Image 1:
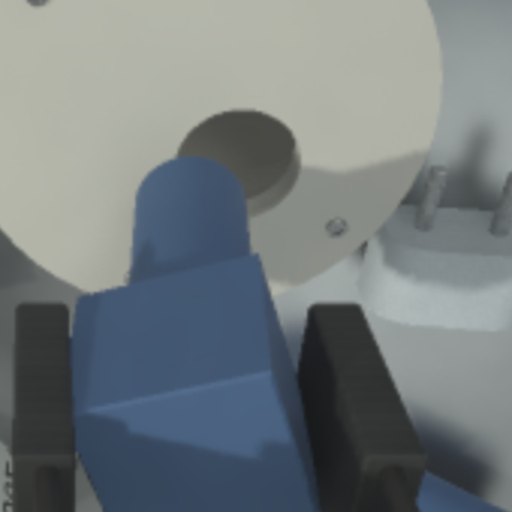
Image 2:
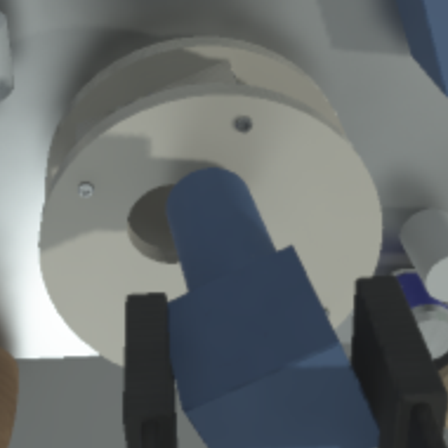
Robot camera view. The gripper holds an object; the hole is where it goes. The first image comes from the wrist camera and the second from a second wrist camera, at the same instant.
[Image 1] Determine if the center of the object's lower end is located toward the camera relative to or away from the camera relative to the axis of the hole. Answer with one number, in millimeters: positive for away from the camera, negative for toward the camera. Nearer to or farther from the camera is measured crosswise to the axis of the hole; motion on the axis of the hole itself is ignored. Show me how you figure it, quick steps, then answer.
Image 1: tip at (190, 201), hole at (237, 166)
Image 2: tip at (207, 202), hole at (174, 225)
Let g be the gap along the axis, d the offset away from image 1's camera, and s the offset to the right in image 1
s ≈ -11.2 mm
In image 1 it looks 4.7 mm out along the axis: 0.49 g + 0.87 d + 0.04 s = 4.7
In image 2 it looks -5.0 mm out along the axis: 0.54 g - 0.82 d + 0.18 s = -5.0
Solving: g = 1.9 mm, d = 4.9 mm
=> 4.9
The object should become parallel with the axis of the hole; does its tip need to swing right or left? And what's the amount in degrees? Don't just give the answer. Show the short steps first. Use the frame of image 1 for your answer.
Tip at (190, 201)
50 mm back along its center line: (191, 340)
If it were straight, that would be at (214, 345)
The difference has a component of 20.7 px left
At about 5.78 px/mm, that's 20.7 / 5.78 = 3.6 mm
Its tail end leans asin(3.6 / 50) = 4° that way, so its tip points right
=> left, 4°
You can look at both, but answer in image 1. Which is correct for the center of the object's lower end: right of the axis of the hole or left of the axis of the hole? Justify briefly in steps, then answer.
Tip at (190, 201), hole at (237, 166)
Gap along the axis ≈ 2.0 mm
Pushed straight in, it lands at (189, 196)
Its miss has a component of 53.2 px left
Scale that way ≈ 4.75 px/mm
Offset = 53.2 / 4.75 = 11.2 mm
=> left
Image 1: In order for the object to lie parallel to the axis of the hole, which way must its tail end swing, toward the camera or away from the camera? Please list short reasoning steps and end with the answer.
If it were straight, the object would be seen about 31° from end-on
It's seen about 29° from end-on
Its tail end leans 31 - 29 = 2° toward the camera, so its tip points away from the camera
=> away
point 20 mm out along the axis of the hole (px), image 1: (249, 215)
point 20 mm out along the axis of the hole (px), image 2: (179, 266)
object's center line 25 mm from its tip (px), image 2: (226, 254)
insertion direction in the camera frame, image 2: [-0.04, -0.55, 0.84]
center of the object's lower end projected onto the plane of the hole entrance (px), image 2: (206, 198)
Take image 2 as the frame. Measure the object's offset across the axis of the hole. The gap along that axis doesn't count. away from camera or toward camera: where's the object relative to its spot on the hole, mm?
toward camera, 6.8 mm
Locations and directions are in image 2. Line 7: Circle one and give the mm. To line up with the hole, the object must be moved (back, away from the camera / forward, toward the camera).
Back, away from the camera, 6.8 mm
